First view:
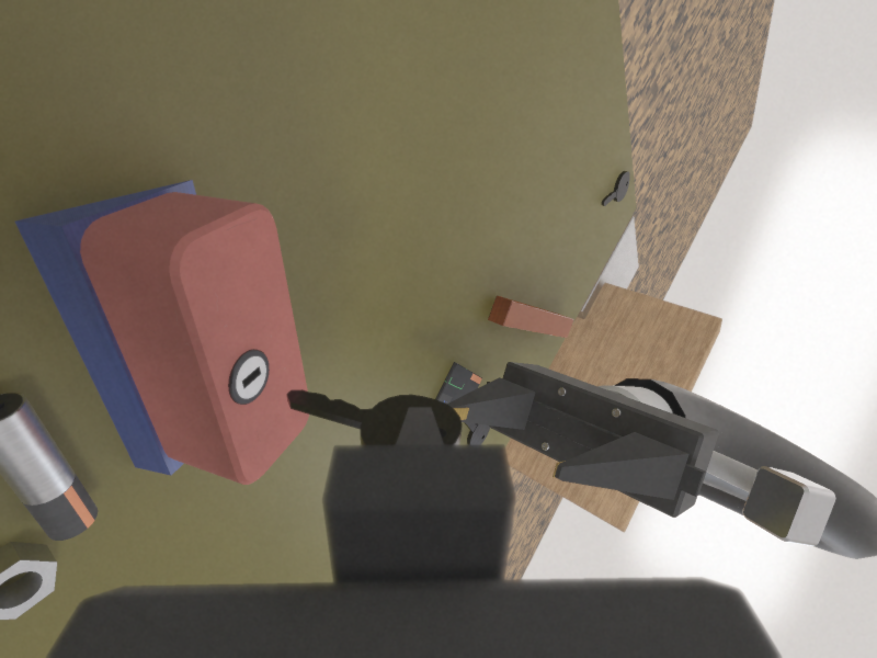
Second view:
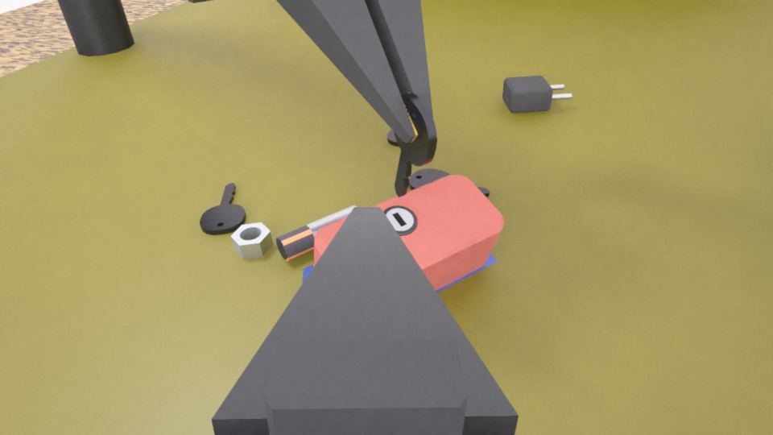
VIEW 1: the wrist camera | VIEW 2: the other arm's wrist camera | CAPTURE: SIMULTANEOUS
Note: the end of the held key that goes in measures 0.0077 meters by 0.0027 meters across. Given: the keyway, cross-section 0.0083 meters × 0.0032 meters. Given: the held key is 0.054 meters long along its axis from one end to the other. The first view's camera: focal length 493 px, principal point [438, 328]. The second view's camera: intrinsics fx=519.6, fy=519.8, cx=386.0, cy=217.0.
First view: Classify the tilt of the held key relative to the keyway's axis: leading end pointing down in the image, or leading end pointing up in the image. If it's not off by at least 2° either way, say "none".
none
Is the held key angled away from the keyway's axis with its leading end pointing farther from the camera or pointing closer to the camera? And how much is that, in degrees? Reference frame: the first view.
closer, 1°
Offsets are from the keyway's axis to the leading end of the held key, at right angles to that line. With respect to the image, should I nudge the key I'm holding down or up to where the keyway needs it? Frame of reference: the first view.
up
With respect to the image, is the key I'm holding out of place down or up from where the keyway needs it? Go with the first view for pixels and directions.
down
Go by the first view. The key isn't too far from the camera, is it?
No, it isn't.
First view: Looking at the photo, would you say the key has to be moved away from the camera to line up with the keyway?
Yes
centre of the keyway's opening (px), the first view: [251, 377]
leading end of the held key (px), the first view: [289, 395]
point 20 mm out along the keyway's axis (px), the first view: [305, 392]
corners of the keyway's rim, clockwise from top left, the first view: [241, 381], [259, 365], [261, 373], [243, 389]
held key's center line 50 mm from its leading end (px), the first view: [444, 439]
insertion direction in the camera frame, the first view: [-0.93, -0.19, 0.31]
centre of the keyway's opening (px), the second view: [399, 219]
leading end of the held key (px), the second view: [400, 195]
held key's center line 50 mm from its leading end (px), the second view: [417, 111]
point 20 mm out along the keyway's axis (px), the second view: [405, 191]
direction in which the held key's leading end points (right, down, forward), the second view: [-0.11, 0.60, 0.79]
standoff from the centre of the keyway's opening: 15.7 mm
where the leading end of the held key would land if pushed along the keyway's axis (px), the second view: [395, 216]
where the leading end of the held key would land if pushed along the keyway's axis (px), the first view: [247, 383]
